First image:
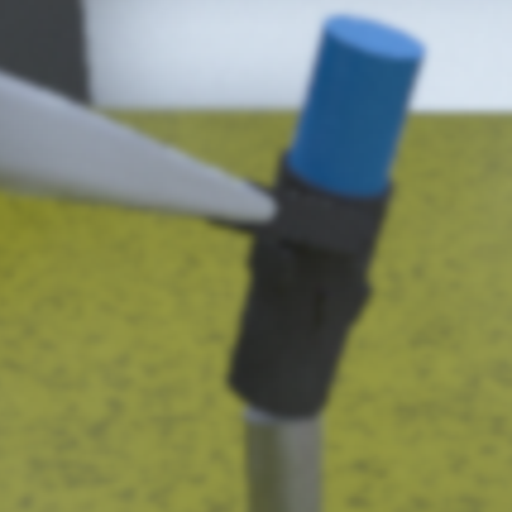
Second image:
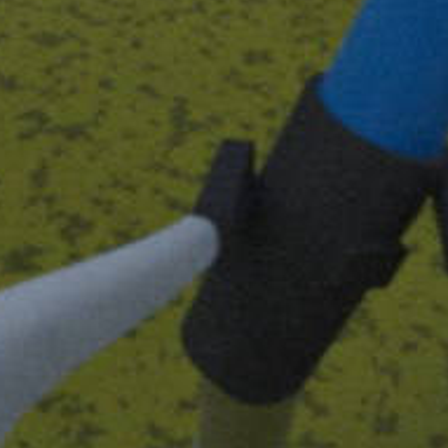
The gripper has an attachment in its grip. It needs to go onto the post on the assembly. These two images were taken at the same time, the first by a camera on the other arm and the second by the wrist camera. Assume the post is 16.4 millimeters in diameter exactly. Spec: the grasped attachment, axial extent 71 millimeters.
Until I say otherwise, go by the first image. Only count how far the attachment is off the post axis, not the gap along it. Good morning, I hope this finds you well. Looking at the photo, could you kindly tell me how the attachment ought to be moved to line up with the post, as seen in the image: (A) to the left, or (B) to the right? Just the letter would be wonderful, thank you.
B
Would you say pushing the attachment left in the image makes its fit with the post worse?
Yes
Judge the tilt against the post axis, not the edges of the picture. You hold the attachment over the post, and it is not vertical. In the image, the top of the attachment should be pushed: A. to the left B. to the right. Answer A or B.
A
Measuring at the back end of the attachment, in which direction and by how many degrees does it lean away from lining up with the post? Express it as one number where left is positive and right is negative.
-15°
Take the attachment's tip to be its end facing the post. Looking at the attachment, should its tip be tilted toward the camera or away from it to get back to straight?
toward
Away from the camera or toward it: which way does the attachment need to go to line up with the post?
toward
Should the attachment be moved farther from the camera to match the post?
No
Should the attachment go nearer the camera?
Yes
